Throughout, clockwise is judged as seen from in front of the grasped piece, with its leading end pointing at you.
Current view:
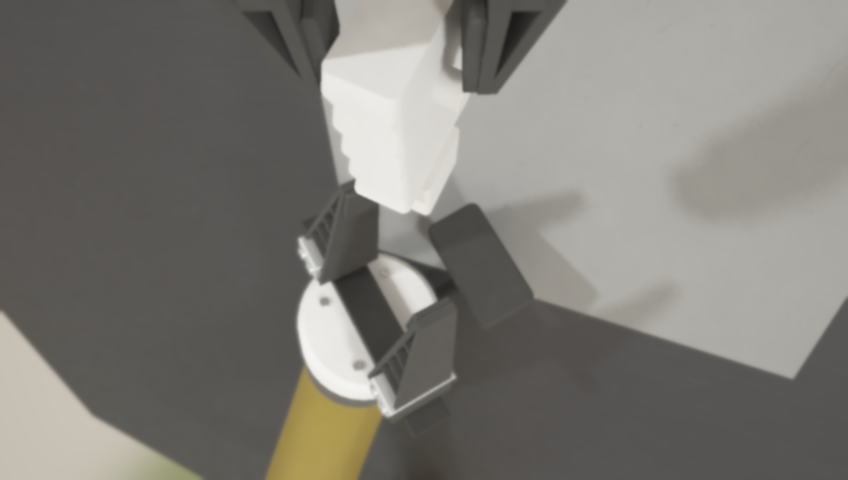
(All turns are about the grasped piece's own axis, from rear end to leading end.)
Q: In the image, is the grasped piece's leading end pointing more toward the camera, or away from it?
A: away

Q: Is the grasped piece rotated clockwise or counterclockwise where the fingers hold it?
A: counterclockwise

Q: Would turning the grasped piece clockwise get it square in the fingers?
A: yes
